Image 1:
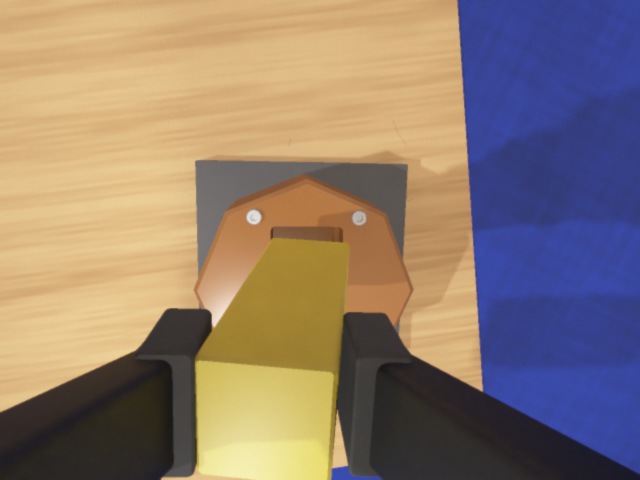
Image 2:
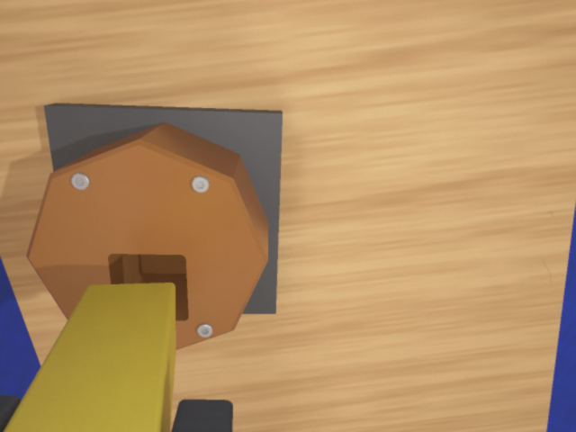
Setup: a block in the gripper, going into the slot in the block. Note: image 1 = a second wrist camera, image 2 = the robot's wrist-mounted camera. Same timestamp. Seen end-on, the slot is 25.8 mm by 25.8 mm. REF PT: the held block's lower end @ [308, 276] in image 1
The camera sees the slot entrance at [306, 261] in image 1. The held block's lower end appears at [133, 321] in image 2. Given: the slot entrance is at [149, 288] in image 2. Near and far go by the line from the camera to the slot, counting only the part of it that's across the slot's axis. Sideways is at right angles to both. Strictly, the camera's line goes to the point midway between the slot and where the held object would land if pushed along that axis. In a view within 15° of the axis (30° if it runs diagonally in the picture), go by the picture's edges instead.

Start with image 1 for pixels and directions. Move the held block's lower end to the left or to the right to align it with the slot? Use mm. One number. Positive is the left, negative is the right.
-0.2
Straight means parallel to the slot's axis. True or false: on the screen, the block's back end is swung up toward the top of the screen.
False
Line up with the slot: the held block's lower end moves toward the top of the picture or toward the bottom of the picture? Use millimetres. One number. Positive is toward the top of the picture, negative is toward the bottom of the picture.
0.1
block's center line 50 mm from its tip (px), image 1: [284, 356]
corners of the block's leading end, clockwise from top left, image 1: [273, 239], [347, 244], [343, 313], [271, 307]
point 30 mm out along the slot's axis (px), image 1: [311, 284]
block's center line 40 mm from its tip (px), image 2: [108, 409]
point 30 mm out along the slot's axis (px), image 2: [122, 341]
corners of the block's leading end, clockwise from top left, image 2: [89, 286], [172, 283], [173, 353], [93, 358]
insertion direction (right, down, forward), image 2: [-0.04, -0.34, 0.94]
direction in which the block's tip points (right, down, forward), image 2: [-0.20, -0.24, 0.95]
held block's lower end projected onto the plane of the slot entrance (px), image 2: [149, 288]
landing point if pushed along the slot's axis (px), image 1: [306, 262]
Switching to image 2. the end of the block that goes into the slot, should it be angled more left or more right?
right
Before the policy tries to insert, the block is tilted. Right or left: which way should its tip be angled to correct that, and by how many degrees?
Right, 5 degrees
